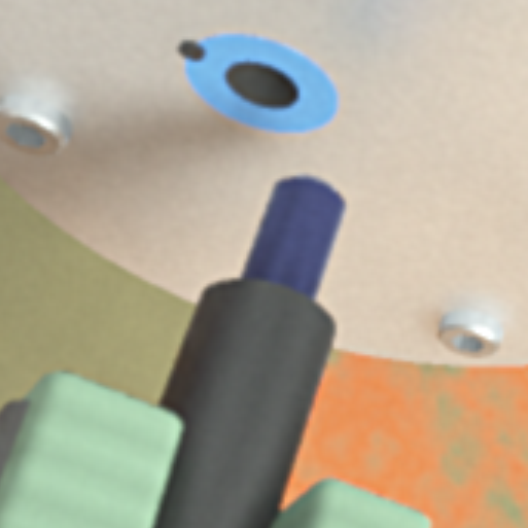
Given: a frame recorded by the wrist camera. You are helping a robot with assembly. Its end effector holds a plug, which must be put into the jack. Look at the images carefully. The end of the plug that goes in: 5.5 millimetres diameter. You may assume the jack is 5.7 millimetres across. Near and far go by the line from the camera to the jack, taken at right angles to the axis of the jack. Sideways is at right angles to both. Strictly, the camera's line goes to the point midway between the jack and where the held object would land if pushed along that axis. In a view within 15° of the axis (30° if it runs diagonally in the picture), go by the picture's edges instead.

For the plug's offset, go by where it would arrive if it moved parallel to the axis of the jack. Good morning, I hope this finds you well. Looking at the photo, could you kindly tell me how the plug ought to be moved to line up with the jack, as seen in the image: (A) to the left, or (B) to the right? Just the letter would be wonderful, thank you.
A
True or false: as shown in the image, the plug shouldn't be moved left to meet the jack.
False
